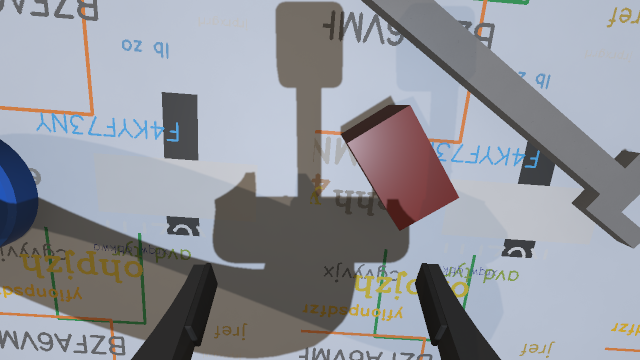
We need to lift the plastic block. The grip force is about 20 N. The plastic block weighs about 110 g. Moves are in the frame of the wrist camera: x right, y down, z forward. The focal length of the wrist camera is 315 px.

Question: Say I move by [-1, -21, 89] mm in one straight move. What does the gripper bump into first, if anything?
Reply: The plastic block

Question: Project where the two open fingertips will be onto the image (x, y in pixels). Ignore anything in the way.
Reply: [258, 201] and [374, 201]

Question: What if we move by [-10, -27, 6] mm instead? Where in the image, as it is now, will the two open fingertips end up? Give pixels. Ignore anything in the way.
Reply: [195, 201] and [388, 201]

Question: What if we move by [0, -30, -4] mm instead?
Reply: [212, 194] and [421, 194]

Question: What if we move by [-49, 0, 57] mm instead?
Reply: [160, 243] and [298, 243]

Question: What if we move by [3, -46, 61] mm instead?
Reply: [255, 160] and [389, 161]
